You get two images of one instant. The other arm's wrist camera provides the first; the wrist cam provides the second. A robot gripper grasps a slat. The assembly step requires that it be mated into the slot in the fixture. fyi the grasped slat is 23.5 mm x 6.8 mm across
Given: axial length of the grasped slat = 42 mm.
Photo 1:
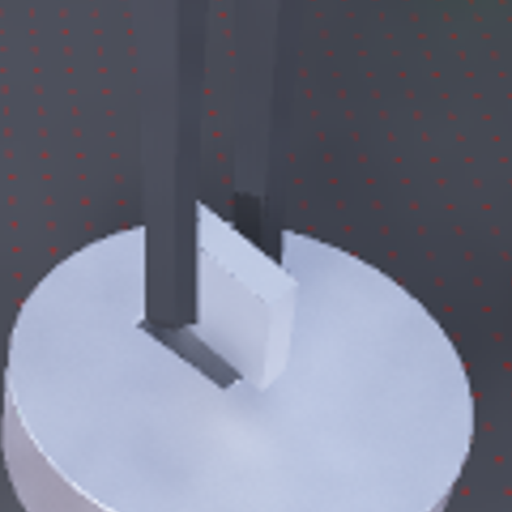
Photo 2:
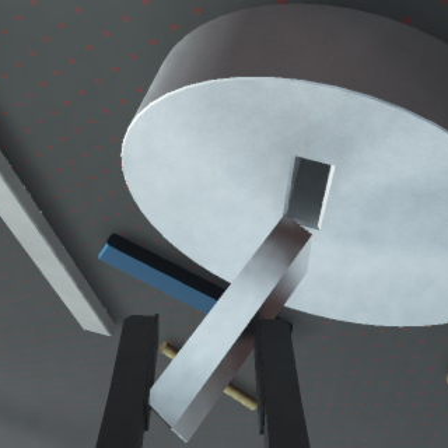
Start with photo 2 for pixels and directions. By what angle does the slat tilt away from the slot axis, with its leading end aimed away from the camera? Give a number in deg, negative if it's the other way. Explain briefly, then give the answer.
If it were straight, the slat would be seen about 62° from end-on
It's seen about 73° from end-on
Its back end leans 73 - 62 = 11° further from the camera, so its leading end points nearer to the camera
Answer: -11
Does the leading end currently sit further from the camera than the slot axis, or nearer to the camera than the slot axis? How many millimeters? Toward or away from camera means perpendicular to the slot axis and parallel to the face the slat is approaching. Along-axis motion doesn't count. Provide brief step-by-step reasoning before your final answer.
Photo 2: leading end at [297, 244], slot at [306, 194]
Photo 1: leading end at [228, 342], slot at [191, 345]
Let g be the gap along the axis, d the offset away from photo 2's camera, and s the offset to the right in photo 2
s ≈ 0.4 mm
In photo 2 it looks 10.6 mm out along the axis: 0.84 g + 0.54 d = 10.6
In photo 1 it looks 2.0 mm out along the axis: 0.71 g - 0.4 d + 0.58 s = 2.0
Solving: g = 7.2 mm, d = 8.4 mm
Answer: 8.4 mm further
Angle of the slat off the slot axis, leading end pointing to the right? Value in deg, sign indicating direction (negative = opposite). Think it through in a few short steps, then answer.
Leading end at [297, 244]
30 mm back along its center line: [208, 364]
If it were straight, that would be at [262, 391]
The difference has a component of 60.2 px to the left
At about 5.4 px/mm, that's 60.2 / 5.4 = 11.1 mm
Its back end leans asin(11.1 / 30) = 22° that way, so its leading end points to the right
Answer: 22
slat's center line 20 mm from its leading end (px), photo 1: [231, 302]
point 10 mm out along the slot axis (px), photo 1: [198, 310]
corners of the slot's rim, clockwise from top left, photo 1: [135, 321], [160, 305], [248, 369], [224, 387]
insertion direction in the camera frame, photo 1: [0.00, 0.69, 0.72]
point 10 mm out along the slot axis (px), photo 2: [296, 235]
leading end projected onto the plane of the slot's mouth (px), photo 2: [303, 215]
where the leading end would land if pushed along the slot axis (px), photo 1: [223, 367]
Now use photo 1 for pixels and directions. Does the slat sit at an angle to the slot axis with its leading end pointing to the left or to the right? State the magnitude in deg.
4 deg right
